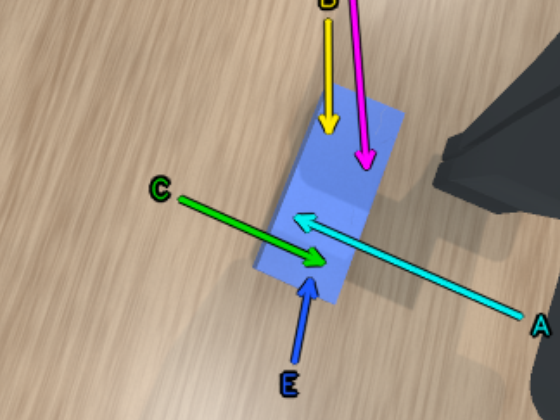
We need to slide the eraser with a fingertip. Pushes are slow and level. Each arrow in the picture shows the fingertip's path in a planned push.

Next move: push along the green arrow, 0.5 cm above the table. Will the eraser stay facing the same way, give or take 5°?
No.
